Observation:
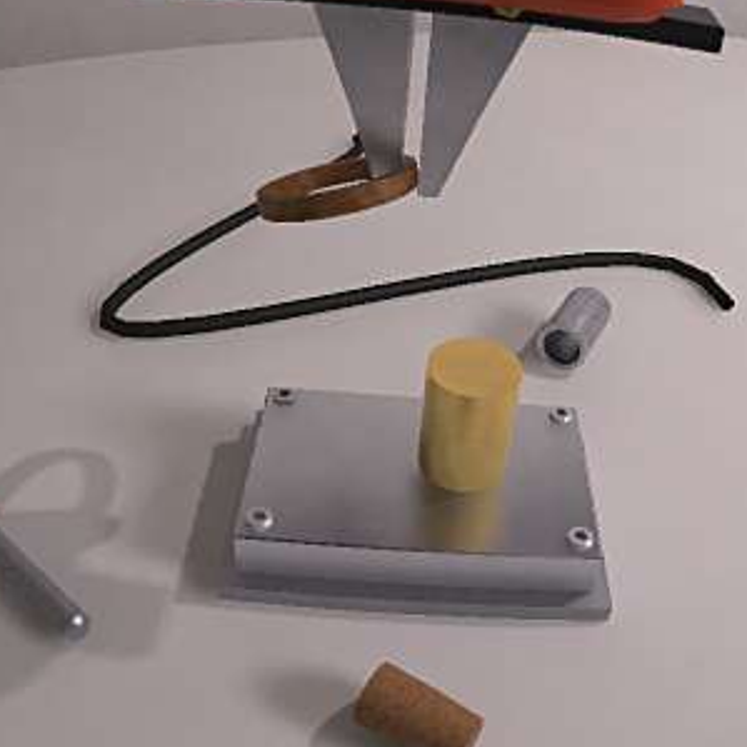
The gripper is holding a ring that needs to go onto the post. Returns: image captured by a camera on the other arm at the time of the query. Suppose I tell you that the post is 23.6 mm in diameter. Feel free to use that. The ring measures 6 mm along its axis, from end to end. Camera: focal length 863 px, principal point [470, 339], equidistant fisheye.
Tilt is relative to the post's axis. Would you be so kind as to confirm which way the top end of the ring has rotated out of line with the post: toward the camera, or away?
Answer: Away

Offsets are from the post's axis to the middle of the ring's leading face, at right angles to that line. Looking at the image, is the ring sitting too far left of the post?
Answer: Yes

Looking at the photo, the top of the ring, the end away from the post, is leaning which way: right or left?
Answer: left

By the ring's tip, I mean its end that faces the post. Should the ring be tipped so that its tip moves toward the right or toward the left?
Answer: Its tip should move toward the left.

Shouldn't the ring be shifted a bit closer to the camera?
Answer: Yes
